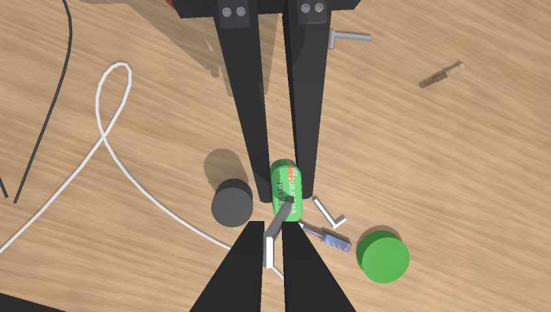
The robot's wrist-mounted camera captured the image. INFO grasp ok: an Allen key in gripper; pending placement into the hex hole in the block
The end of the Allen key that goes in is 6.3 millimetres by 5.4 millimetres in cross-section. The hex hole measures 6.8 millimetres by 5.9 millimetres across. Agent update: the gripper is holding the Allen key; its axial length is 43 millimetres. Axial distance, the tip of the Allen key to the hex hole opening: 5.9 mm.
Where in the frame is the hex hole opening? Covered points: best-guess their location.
[289, 200]

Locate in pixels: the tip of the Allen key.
[287, 206]

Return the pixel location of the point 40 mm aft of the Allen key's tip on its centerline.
[268, 240]

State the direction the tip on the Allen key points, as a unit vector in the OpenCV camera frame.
[0.27, -0.26, 0.93]

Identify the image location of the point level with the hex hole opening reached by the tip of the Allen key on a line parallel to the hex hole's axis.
[286, 202]

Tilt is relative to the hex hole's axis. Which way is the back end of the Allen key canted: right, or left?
It's canted left.

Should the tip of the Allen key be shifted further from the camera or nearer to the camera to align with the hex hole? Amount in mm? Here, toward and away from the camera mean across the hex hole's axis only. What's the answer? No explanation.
Nearer, 0.6 mm

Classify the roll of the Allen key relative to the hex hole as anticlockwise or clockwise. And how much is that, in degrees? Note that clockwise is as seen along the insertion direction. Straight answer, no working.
Clockwise, 4°
